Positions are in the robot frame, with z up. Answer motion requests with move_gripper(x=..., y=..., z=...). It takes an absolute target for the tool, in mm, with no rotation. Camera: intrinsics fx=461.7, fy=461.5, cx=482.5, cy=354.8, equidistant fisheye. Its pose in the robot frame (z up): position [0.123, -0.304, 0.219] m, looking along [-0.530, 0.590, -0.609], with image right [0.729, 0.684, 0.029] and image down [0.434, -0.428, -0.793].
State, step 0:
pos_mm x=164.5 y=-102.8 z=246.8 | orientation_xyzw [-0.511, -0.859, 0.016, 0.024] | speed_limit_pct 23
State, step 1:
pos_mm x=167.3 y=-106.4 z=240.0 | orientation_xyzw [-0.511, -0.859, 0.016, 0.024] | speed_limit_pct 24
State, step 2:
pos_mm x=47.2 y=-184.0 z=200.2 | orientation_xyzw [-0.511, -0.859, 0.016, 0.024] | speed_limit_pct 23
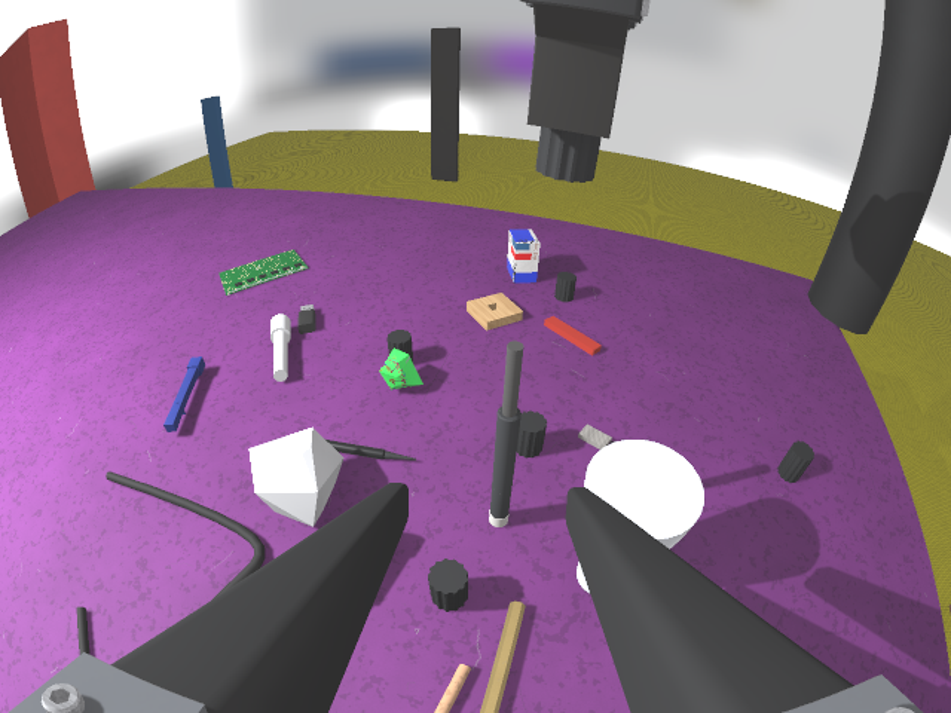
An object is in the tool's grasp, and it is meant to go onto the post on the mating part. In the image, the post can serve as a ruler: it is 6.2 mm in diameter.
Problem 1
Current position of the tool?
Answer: x=47.2 y=-184.0 z=200.2
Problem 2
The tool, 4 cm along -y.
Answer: move_gripper(x=47.2, y=-224.0, z=200.2)
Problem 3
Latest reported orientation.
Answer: [-0.511, -0.859, 0.016, 0.024]
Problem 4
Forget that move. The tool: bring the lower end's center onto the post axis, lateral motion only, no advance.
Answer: move_gripper(x=40.6, y=-193.4, z=200.2)
